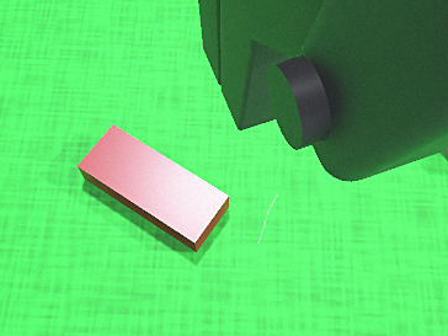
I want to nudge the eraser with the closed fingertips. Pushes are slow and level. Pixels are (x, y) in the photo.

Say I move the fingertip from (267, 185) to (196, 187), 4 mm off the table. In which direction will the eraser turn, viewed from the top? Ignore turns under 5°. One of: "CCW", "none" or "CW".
CW
